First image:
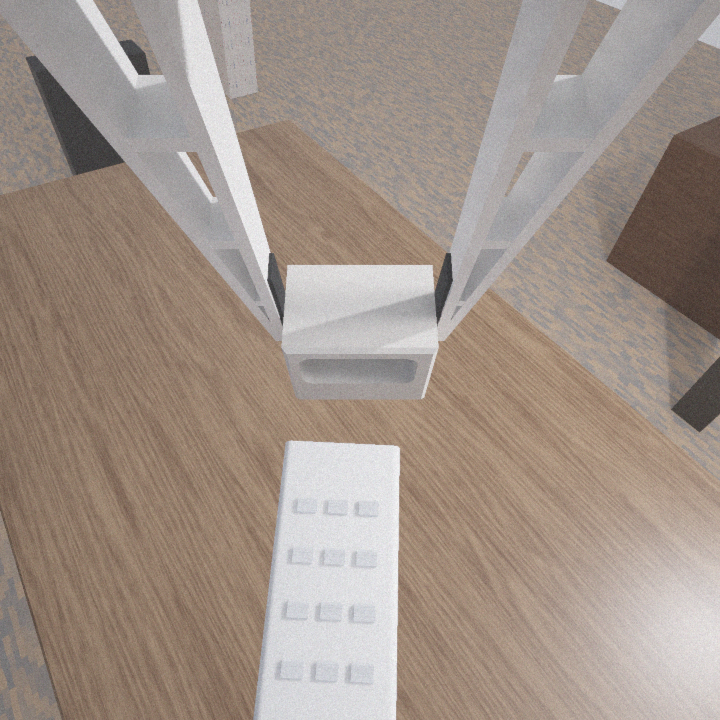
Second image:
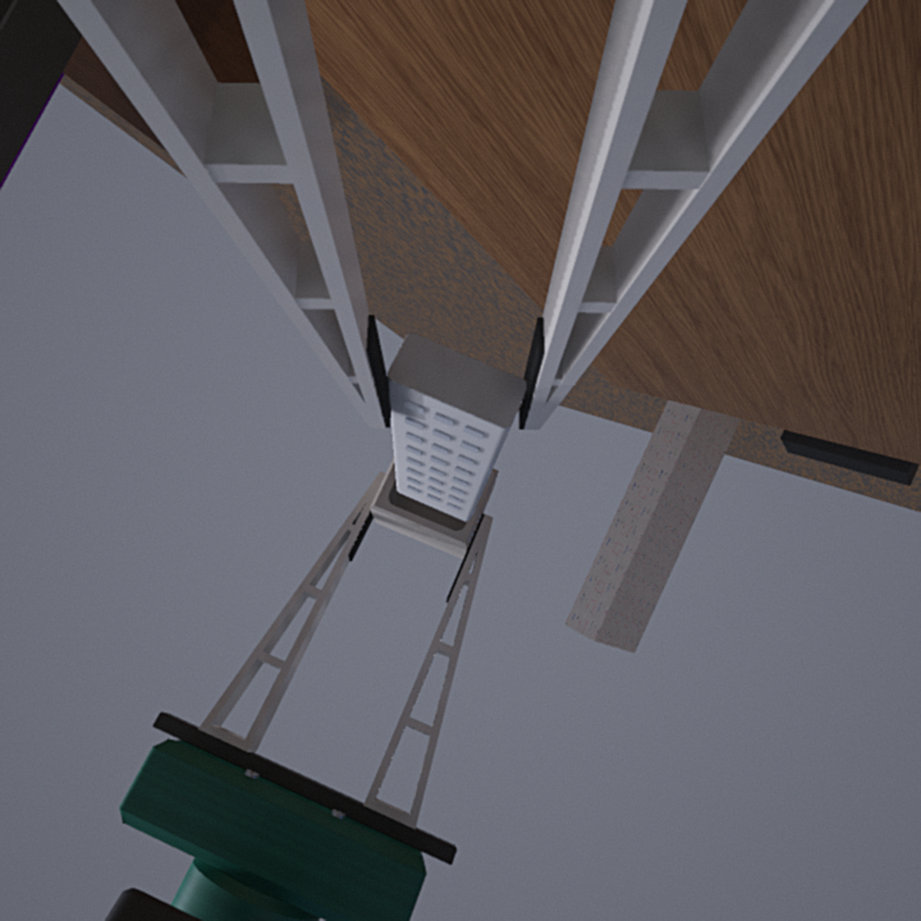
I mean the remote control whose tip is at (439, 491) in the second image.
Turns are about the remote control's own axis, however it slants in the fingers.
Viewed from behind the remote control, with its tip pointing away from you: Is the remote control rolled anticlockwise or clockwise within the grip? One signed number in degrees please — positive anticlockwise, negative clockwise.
-23
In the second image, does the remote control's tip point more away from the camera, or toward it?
away
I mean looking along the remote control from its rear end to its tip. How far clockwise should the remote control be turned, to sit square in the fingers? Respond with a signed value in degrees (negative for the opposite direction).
-23
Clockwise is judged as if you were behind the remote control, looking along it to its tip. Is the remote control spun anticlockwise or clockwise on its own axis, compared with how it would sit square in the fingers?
clockwise
